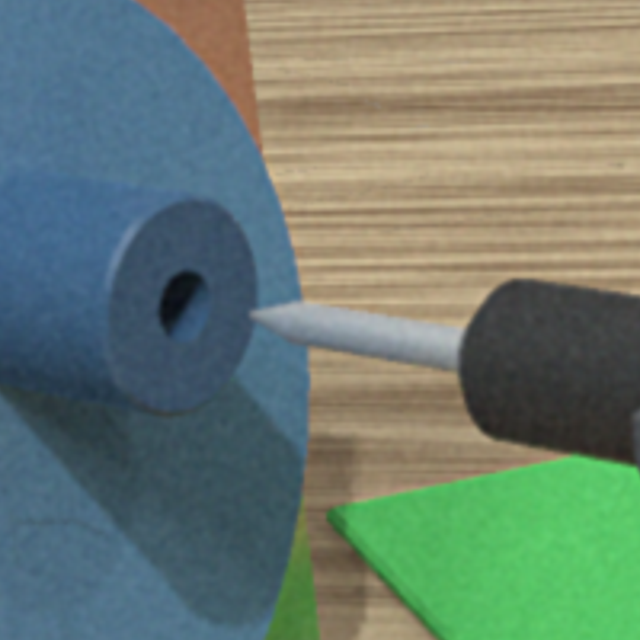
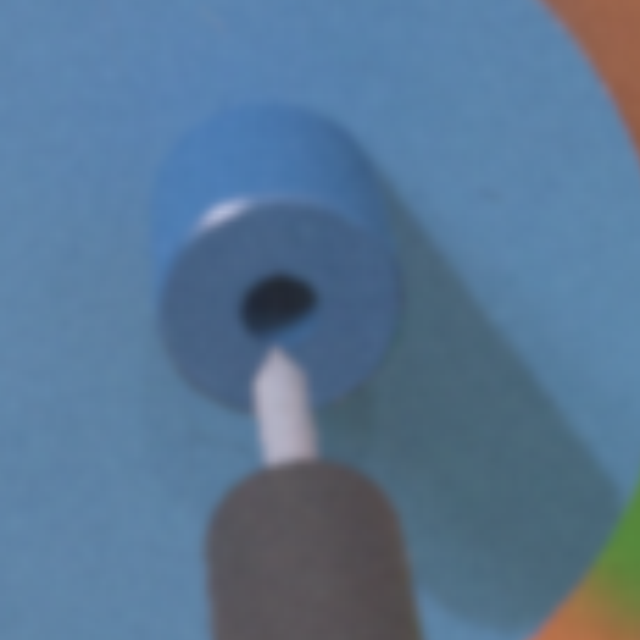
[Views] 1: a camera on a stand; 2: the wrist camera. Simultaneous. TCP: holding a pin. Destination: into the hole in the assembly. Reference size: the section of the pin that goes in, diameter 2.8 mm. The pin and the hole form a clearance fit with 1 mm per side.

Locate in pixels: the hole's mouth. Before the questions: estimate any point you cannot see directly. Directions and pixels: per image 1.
(184, 306)
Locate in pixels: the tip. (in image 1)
(251, 315)
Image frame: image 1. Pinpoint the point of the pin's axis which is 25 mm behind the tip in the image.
(551, 366)
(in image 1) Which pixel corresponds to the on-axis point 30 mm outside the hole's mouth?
(535, 367)
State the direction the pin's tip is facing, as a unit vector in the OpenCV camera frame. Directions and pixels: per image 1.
[-0.74, -0.13, 0.66]
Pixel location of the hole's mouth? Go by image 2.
(280, 310)
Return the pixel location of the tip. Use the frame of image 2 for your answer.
(276, 353)
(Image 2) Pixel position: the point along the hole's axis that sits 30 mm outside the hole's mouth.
(316, 564)
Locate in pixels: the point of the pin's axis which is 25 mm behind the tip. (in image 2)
(307, 574)
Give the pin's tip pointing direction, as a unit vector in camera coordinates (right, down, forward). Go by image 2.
[0.00, -0.48, 0.88]
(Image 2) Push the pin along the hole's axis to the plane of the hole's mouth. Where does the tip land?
(269, 303)
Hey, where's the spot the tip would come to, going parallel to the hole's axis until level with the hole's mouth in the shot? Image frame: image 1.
(177, 302)
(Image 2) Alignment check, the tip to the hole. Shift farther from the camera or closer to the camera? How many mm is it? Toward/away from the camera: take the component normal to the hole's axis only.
farther, 0.6 mm
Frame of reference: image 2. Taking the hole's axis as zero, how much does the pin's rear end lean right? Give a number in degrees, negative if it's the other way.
0.1
